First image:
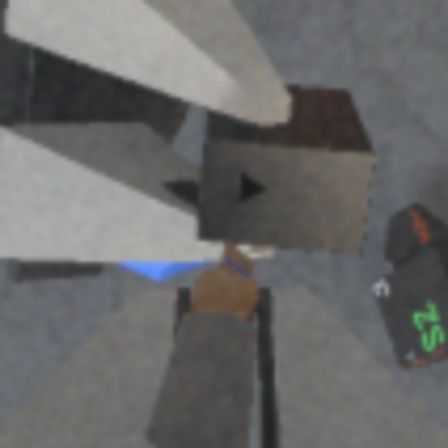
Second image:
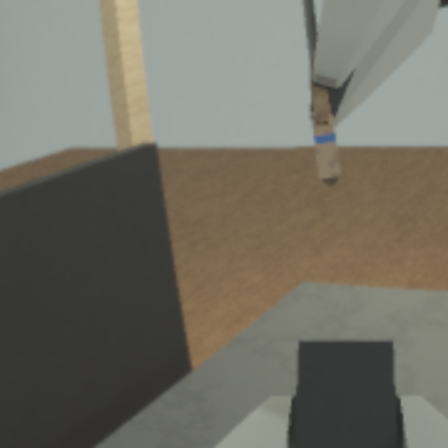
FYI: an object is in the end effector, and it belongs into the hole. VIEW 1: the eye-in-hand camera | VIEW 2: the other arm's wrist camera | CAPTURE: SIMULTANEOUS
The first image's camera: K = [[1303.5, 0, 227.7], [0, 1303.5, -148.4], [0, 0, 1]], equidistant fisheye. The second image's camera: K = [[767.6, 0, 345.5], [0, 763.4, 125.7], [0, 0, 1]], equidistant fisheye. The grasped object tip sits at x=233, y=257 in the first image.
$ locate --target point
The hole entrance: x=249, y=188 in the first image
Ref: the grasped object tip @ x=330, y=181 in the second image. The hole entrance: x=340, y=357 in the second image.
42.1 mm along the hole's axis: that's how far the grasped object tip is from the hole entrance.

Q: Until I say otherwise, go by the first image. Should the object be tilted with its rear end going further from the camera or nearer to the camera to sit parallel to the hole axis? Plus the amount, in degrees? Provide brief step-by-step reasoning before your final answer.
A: If it were straight, the object would be seen about 19° from end-on
It's seen about 13° from end-on
Its rear end leans 19 - 13 = 6° nearer to the camera, so its tip points further from the camera
=> further, 6 degrees
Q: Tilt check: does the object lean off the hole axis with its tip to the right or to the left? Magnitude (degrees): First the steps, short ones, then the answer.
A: Tip at x=233, y=257
50 mm back along its center line: x=211, y=367
If it were straight, that would be at x=235, y=423
The difference has a component of 21.5 px to the left
At about 10.33 px/mm, that's 21.5 / 10.33 = 2.1 mm
Its rear end leans asin(2.1 / 50) = 2° that way, so its tip points to the right
=> right, 2 degrees
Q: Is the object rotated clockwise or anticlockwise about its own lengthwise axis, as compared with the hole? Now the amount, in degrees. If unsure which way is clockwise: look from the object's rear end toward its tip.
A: Can't tell exactly from this view: probably between 12 degrees clockwise and 21 degrees anticlockwise. I'd look again from closer, or from another side.
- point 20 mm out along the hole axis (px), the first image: x=251, y=225
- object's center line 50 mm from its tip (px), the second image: x=311, y=27
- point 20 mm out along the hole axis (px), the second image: x=340, y=272
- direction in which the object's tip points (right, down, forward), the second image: [0.11, 0.78, -0.61]
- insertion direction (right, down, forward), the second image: [0.00, 0.75, -0.66]
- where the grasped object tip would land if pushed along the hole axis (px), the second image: x=327, y=351
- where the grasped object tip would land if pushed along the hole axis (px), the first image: x=233, y=173
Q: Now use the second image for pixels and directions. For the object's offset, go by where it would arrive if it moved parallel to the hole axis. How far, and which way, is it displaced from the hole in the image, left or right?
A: 2.4 mm left
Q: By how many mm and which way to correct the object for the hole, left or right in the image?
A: 2.4 mm right
